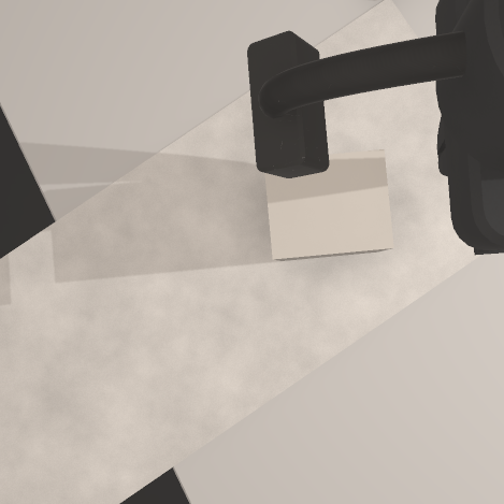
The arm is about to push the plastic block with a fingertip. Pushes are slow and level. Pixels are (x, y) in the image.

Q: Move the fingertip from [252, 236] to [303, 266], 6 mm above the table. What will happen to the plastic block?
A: It slides, and turns counterclockwise by about 20° (seen from above).

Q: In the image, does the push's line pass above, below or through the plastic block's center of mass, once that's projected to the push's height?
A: Below it

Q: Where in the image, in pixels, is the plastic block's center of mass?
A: [327, 211]
